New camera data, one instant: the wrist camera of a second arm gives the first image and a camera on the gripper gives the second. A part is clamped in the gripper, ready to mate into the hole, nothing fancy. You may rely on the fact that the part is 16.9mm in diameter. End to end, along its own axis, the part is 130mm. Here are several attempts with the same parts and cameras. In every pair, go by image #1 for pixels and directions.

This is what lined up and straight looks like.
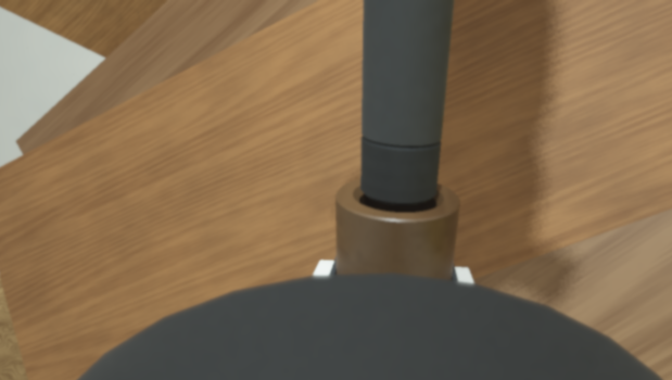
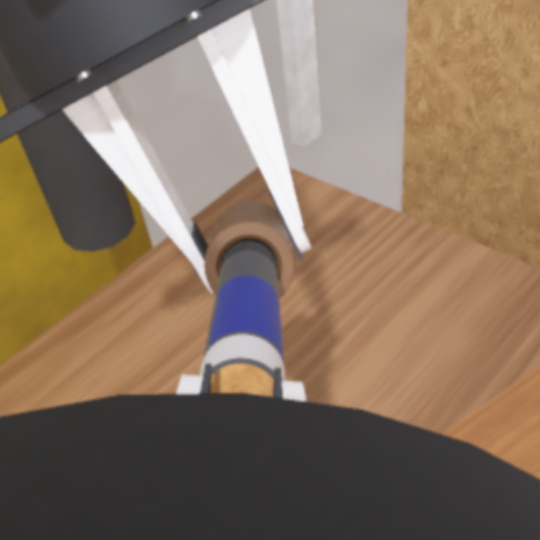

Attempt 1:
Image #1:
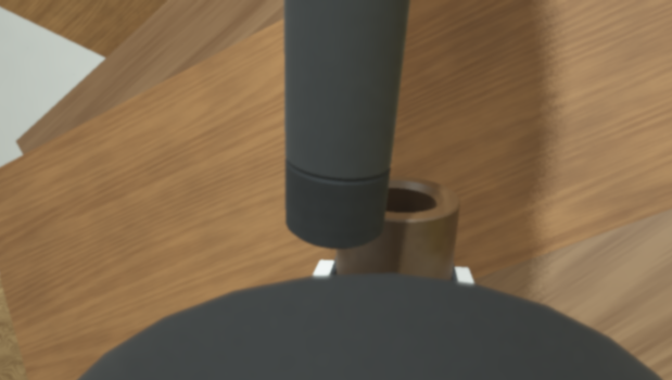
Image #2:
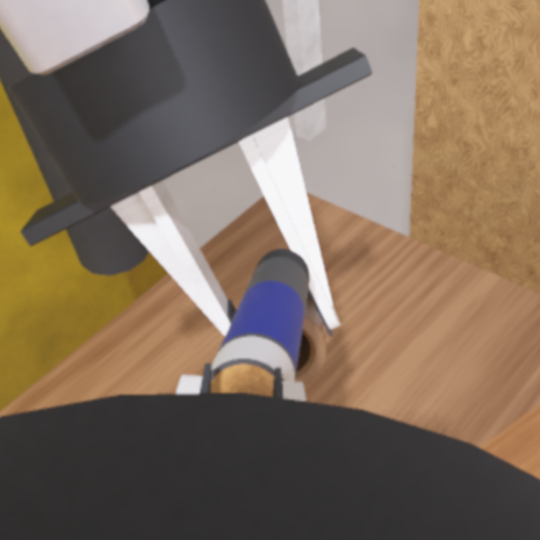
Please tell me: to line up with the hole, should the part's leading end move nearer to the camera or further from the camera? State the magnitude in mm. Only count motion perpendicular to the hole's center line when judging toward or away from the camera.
further, 23.6 mm
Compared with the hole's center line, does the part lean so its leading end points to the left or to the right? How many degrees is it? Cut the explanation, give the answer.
left, 3.7 degrees
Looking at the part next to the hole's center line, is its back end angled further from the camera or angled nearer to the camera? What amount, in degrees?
nearer, 4.8 degrees
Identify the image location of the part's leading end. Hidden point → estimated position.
(335, 226)

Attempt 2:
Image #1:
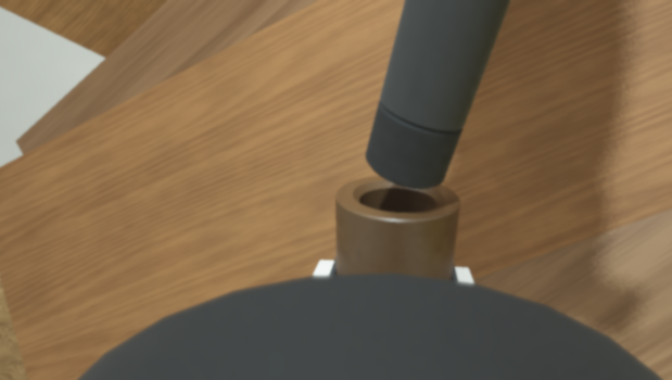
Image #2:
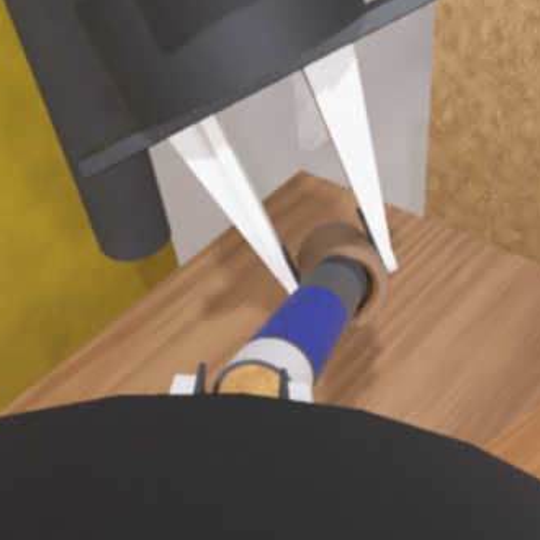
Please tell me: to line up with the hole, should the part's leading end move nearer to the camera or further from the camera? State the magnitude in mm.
further, 5.5 mm
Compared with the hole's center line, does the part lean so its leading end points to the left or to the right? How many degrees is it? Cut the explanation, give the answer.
left, 12.9 degrees
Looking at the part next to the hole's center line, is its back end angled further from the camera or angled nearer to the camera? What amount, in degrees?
nearer, 8.2 degrees
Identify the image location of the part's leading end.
(404, 169)
